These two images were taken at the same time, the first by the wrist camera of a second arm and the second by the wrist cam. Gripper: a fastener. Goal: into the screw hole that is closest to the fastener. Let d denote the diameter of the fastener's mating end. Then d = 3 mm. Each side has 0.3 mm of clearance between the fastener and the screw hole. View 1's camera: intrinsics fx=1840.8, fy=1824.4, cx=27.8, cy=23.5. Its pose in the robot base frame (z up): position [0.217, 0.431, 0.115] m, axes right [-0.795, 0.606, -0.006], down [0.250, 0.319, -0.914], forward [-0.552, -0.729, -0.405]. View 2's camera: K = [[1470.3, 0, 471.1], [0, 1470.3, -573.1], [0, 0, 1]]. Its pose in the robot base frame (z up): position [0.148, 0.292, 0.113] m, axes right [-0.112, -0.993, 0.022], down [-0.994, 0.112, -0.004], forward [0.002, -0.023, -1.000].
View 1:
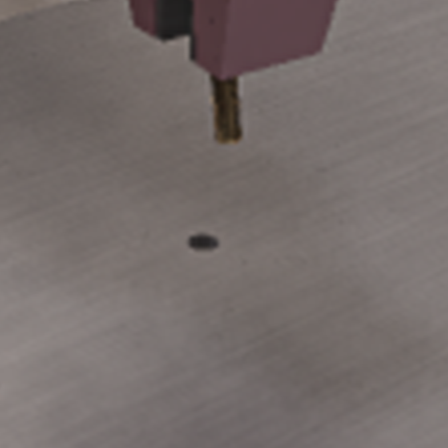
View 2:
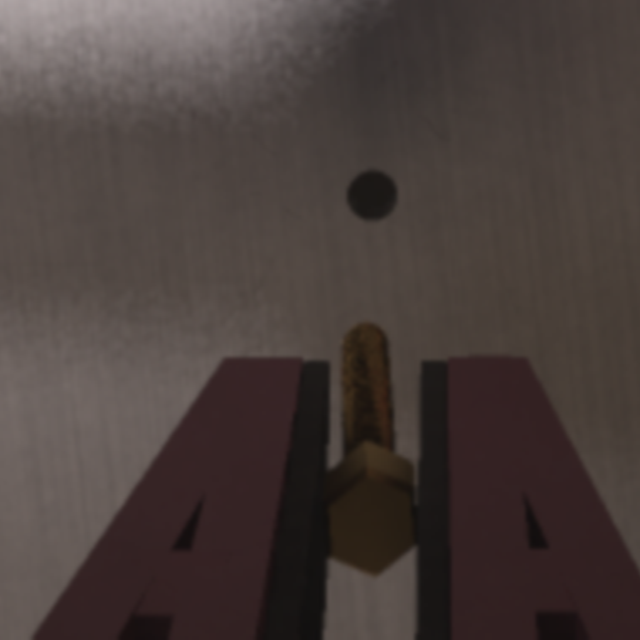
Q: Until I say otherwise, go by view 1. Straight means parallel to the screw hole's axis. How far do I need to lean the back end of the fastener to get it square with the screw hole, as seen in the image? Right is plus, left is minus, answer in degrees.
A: 6°
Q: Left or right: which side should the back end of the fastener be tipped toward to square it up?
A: Right
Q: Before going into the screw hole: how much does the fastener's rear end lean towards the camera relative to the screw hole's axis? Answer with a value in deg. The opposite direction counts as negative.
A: 0
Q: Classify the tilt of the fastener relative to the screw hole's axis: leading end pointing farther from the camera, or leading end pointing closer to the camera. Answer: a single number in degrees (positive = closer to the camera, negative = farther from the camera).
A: 0
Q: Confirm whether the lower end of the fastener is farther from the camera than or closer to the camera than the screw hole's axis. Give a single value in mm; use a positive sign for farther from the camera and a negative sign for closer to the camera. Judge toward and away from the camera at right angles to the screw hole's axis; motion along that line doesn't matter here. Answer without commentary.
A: 1.9
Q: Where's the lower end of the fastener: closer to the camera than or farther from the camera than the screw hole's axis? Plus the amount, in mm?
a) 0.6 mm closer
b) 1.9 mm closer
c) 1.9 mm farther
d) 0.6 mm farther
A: c
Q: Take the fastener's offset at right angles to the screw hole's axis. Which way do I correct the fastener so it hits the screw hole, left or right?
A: left
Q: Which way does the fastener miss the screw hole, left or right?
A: right
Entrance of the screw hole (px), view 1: (203, 242)
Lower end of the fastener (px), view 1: (228, 139)
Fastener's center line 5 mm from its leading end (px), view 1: (225, 97)
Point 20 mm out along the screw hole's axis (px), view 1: (209, 80)
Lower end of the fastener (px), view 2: (365, 346)
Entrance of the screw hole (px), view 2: (372, 195)
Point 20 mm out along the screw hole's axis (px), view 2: (356, 380)
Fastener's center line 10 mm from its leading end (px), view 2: (368, 443)
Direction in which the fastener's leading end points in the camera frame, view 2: [-0.09, 0.09, 0.99]
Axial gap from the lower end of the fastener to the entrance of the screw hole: 12.1 mm
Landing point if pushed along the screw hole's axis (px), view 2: (373, 238)
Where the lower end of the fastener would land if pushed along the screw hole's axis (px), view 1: (224, 235)
